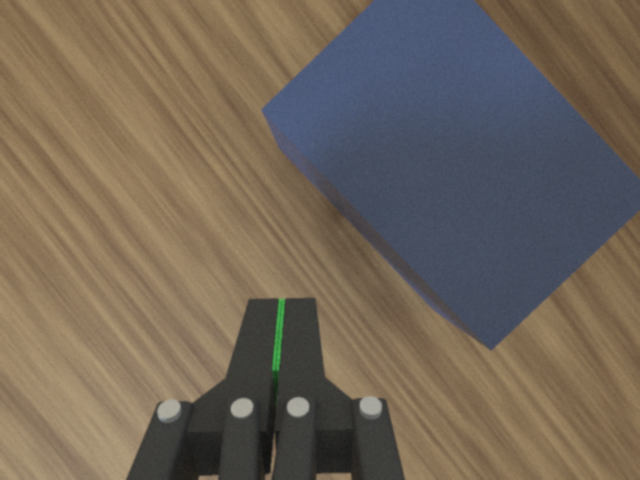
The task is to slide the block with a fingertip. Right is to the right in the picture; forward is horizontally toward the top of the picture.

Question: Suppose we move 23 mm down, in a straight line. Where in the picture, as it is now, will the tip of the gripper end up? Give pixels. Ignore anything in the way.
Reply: (288, 305)

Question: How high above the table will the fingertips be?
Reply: 33 mm

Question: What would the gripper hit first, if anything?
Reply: Nothing

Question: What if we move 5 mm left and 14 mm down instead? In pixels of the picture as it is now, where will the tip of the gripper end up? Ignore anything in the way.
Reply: (270, 309)

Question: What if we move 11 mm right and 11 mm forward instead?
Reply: (320, 283)
